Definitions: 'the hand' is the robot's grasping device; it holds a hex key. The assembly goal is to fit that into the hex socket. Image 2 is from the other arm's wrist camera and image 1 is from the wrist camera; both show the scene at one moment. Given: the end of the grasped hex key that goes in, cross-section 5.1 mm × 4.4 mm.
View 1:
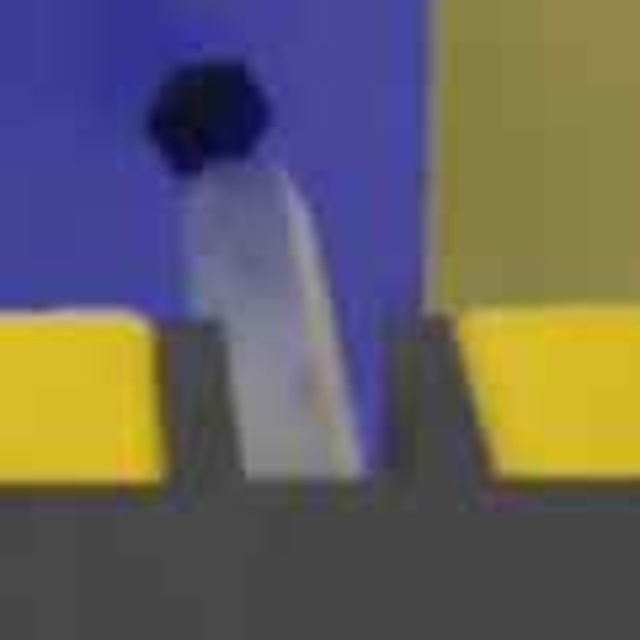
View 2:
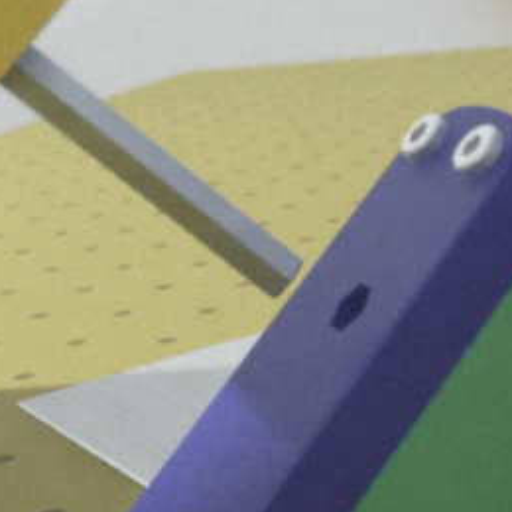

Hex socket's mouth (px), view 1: [208, 119]
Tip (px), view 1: [243, 211]
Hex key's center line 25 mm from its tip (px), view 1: [283, 455]
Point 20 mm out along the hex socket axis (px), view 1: [319, 284]
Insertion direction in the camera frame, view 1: [-0.14, -0.45, 0.88]
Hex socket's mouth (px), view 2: [350, 307]
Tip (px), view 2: [287, 279]
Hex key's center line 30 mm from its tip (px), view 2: [29, 75]
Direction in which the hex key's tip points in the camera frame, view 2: [0.75, 0.64, 0.16]
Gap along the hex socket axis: 7 mm
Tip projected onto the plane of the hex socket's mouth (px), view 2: [340, 321]
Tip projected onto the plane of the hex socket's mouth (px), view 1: [209, 158]
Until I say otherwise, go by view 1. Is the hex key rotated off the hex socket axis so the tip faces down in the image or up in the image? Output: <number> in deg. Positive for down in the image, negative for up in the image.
0
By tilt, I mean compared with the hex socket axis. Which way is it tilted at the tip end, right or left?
right
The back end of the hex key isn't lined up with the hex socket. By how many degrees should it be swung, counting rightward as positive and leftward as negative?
+9°
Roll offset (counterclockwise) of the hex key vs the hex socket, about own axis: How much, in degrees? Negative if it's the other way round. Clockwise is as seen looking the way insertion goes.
-1
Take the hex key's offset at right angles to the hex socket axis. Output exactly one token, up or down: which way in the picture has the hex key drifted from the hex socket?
down
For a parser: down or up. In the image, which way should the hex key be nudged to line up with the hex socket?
up
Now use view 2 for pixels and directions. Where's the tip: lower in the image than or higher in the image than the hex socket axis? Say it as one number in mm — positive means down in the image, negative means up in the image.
2
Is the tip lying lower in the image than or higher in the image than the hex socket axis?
Lower
